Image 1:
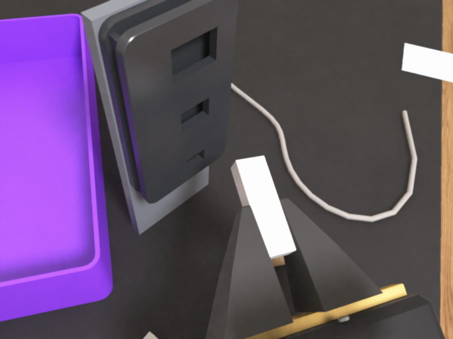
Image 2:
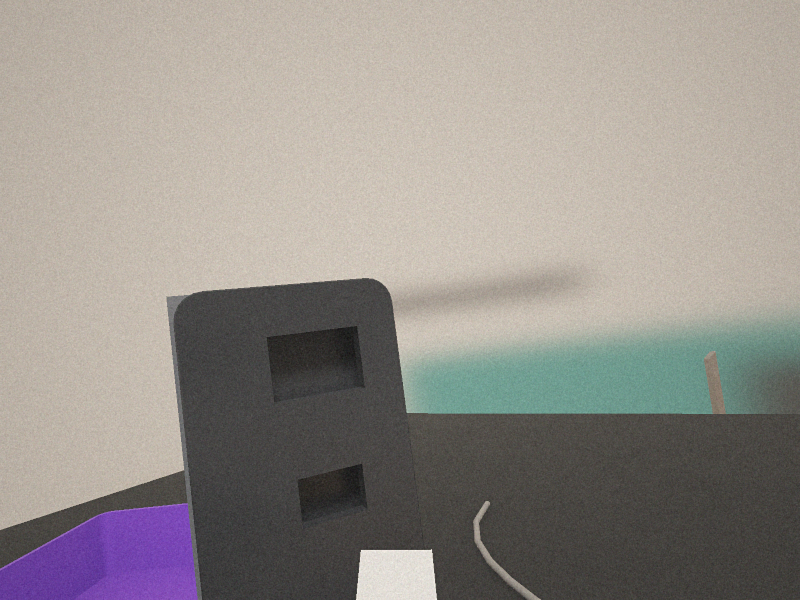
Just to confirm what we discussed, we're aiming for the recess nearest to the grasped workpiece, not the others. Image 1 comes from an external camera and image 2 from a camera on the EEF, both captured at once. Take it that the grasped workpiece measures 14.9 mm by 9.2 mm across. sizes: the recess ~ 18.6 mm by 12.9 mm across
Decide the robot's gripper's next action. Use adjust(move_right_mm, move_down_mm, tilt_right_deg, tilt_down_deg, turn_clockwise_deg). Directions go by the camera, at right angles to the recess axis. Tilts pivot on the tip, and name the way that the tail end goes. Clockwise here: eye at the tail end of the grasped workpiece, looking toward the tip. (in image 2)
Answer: adjust(-3.4, -6.6, 22, -20, -4)
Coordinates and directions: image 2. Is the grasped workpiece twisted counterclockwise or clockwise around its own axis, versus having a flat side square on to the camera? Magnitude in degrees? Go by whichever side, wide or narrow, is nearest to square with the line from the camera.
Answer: 0°
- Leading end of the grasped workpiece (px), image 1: [247, 161]
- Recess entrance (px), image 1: [195, 115]
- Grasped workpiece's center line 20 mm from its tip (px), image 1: [259, 199]
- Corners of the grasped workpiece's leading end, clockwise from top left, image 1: [235, 160], [263, 155], [257, 163], [230, 167]
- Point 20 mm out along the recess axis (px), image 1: [222, 137]
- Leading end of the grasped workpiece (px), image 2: [396, 567]
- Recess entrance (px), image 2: [333, 495]
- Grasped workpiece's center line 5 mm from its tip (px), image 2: [396, 586]
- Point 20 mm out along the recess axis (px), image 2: [357, 516]
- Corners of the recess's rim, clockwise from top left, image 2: [297, 479], [362, 463], [367, 509], [303, 528]
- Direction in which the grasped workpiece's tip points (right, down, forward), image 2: [-0.01, -0.23, 0.97]
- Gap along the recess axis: 35.0 mm
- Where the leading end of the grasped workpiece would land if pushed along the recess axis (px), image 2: [344, 518]
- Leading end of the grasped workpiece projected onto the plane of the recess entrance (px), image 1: [198, 122]
